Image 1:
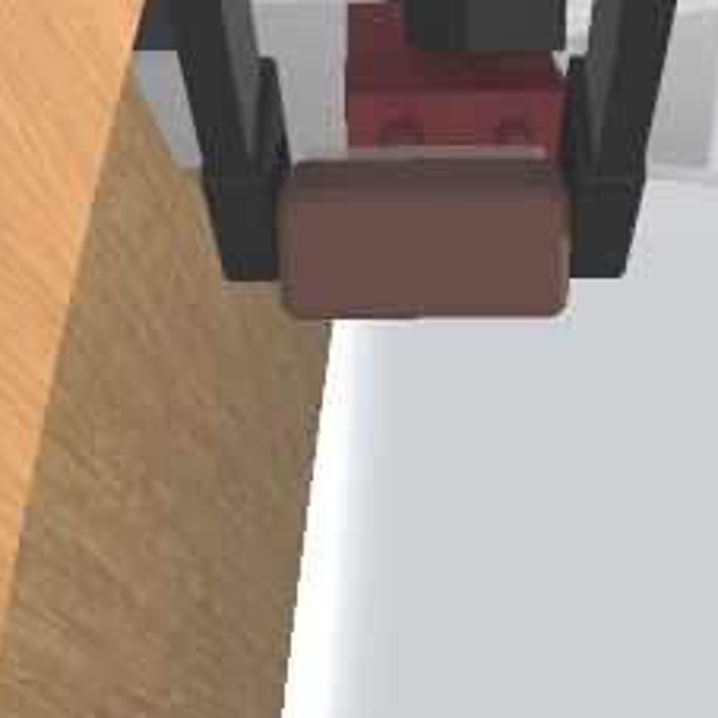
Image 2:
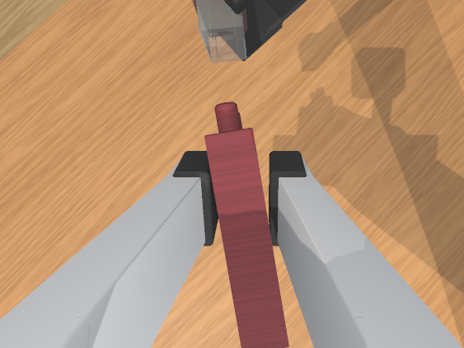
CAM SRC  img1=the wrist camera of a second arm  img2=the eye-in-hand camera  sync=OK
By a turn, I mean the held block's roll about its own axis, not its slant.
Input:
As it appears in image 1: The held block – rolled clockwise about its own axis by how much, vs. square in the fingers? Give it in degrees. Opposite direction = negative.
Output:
0
